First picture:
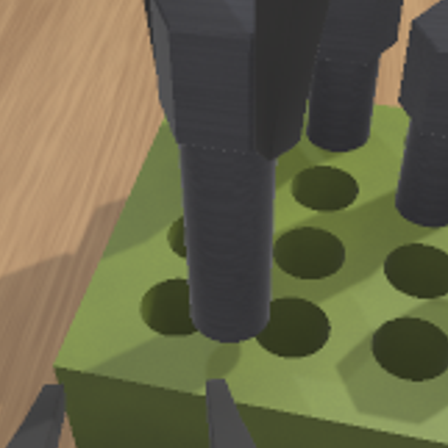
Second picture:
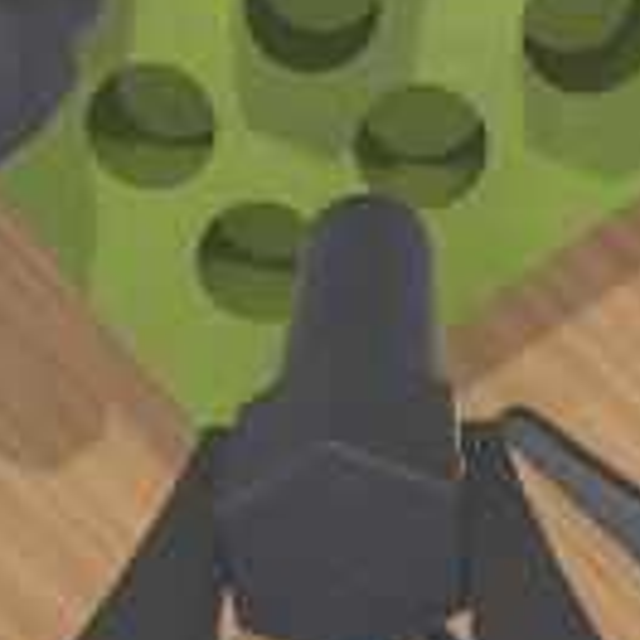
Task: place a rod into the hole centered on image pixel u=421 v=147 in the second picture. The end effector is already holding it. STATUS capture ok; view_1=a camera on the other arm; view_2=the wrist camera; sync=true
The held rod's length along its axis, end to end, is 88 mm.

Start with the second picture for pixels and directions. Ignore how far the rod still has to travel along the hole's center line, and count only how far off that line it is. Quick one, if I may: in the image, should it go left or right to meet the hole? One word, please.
right

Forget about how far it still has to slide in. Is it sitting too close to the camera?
No

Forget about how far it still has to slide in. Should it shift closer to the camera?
Yes
